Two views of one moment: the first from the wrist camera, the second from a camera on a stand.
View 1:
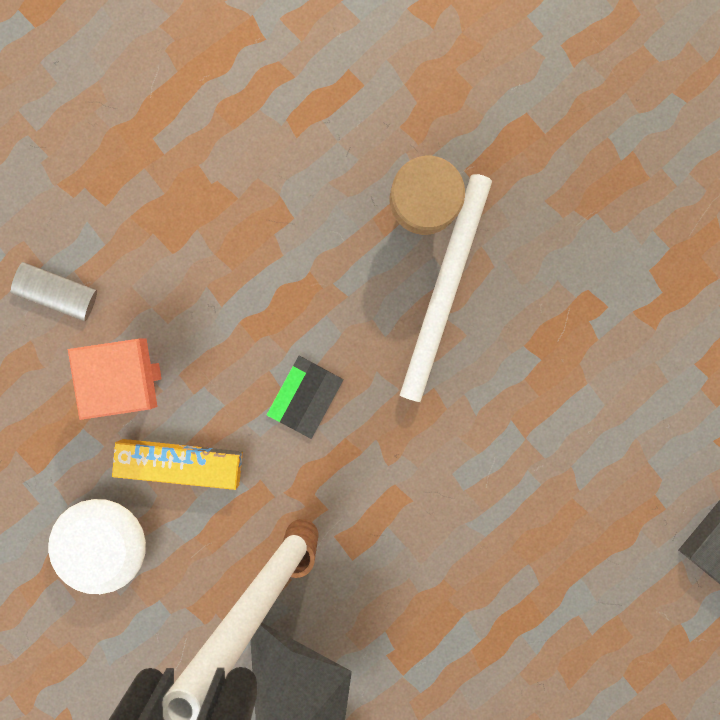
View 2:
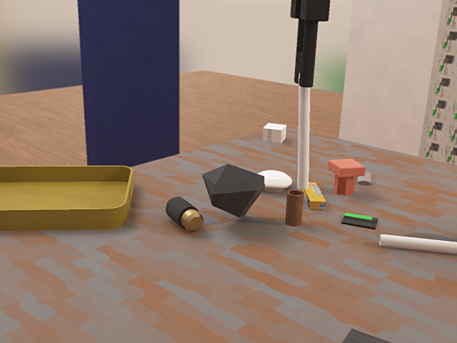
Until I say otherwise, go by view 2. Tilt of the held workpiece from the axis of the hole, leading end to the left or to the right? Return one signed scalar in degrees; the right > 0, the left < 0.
4

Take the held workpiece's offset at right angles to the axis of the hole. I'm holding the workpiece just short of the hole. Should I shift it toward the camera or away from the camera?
I should shift it toward the camera.

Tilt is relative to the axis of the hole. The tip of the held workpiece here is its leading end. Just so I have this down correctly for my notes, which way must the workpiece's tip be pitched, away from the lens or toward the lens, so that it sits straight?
Away

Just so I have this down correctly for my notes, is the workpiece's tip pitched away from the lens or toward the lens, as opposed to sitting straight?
Toward

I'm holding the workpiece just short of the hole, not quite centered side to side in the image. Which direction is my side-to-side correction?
Leftward.
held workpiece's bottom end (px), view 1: [294, 547]
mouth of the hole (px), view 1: [296, 559]
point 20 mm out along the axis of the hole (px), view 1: [291, 578]
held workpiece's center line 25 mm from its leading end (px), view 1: [277, 571]
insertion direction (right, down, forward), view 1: [-0.02, -0.04, 1.00]
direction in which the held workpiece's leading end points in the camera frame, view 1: [0.15, -0.05, 0.99]
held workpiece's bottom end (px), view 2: [302, 188]
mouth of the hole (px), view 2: [295, 192]
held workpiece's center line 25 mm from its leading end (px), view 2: [303, 162]
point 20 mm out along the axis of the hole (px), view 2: [297, 172]
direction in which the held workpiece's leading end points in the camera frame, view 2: [0.01, 0.99, 0.17]
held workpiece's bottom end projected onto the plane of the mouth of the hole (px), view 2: [302, 192]
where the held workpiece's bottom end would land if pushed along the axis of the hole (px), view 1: [295, 543]
